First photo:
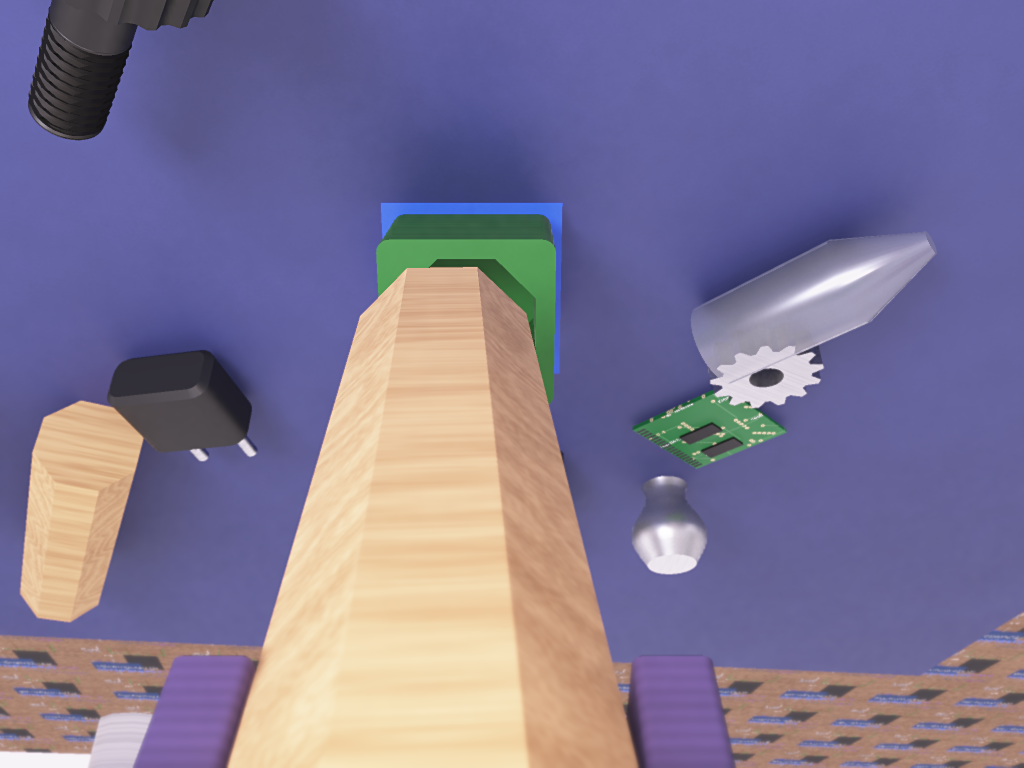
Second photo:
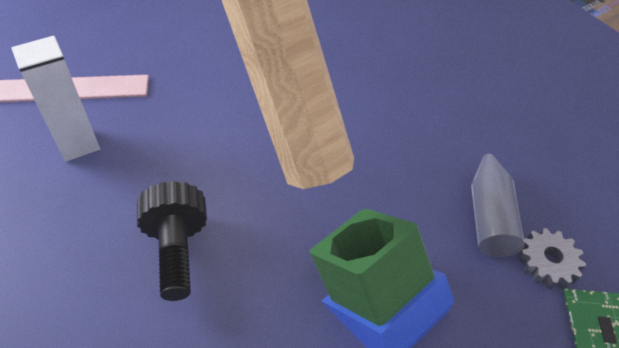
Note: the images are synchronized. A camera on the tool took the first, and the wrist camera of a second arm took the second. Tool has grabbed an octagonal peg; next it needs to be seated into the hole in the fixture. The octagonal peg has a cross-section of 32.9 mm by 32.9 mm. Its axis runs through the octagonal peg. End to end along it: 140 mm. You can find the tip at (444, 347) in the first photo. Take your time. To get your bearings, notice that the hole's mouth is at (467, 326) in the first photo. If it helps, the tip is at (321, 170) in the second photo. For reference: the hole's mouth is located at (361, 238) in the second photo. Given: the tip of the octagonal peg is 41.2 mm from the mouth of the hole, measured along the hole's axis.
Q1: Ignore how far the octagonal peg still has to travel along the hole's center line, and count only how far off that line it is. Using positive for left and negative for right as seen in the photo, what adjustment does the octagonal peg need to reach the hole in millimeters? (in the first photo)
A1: -4.1 mm
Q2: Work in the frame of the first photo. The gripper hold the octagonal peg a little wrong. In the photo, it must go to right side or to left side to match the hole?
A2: Right side
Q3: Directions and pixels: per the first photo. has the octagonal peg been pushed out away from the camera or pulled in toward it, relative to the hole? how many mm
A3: pulled in toward the camera, 7.6 mm
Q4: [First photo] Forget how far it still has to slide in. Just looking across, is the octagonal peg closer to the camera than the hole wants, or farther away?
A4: closer
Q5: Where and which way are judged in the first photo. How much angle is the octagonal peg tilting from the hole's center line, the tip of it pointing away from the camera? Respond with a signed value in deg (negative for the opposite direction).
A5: 0
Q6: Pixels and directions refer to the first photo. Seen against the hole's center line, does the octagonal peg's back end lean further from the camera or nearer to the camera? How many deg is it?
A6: 0 degrees
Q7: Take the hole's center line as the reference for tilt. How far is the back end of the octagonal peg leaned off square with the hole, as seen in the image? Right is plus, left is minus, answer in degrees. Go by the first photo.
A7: 4°
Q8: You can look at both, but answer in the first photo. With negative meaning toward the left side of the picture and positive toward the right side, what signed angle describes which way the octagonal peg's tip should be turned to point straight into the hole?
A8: +4°
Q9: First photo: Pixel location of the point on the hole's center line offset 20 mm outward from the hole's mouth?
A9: (463, 352)
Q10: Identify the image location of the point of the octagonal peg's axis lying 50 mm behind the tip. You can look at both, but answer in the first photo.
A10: (442, 457)
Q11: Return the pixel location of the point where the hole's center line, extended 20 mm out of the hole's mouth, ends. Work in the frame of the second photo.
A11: (349, 206)
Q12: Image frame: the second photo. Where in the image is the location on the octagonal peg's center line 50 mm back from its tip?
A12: (289, 75)
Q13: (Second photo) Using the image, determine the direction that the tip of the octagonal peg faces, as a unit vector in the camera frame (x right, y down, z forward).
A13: [0.30, 0.87, 0.39]
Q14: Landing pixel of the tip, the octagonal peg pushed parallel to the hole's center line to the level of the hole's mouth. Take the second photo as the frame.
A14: (348, 237)
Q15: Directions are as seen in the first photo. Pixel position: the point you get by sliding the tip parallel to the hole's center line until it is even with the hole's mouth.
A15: (456, 293)
